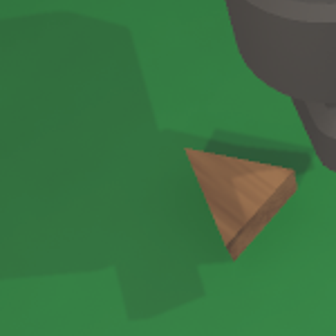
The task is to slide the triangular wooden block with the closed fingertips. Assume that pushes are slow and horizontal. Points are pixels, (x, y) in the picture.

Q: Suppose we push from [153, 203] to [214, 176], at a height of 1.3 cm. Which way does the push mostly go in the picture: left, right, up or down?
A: right

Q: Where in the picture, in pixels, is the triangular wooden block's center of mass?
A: [238, 196]

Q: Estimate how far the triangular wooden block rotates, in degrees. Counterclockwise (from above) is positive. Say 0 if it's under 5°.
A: -29
